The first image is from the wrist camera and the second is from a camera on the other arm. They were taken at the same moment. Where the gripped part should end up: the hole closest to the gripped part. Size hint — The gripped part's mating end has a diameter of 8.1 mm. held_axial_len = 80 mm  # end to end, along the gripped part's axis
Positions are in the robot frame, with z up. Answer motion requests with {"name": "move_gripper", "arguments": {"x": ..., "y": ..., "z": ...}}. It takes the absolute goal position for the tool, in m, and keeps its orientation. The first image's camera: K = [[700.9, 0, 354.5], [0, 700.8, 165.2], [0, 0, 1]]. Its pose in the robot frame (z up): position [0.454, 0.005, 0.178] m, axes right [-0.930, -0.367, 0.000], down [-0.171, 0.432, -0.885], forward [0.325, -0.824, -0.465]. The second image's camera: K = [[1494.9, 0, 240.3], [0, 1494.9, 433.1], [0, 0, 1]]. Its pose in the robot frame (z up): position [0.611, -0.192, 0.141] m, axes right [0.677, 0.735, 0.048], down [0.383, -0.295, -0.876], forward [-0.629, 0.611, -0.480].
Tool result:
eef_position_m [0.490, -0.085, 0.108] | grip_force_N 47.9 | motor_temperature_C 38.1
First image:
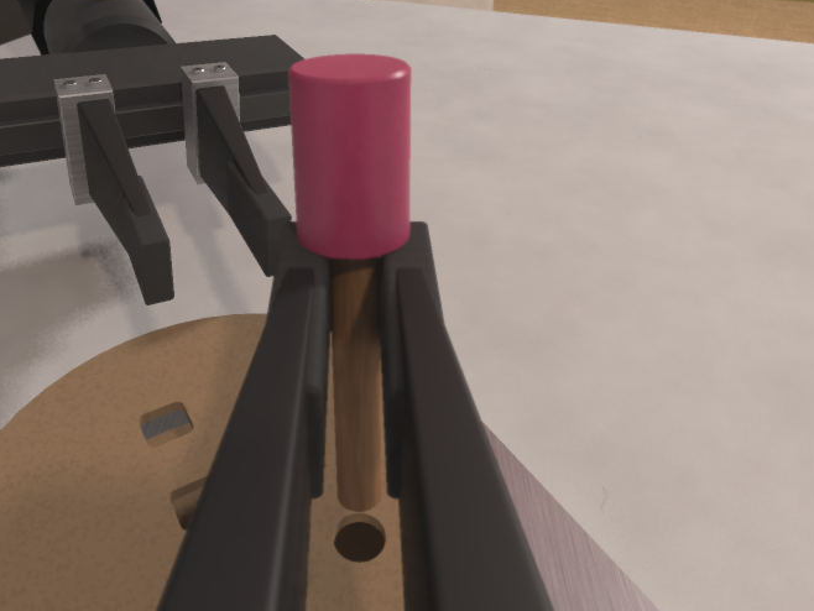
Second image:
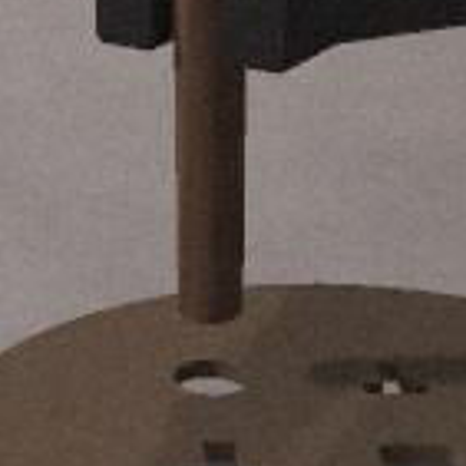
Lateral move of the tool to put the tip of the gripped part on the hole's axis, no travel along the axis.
{"name": "move_gripper", "arguments": {"x": 0.489, "y": -0.084, "z": 0.108}}
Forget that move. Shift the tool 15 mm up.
{"name": "move_gripper", "arguments": {"x": 0.490, "y": -0.085, "z": 0.123}}
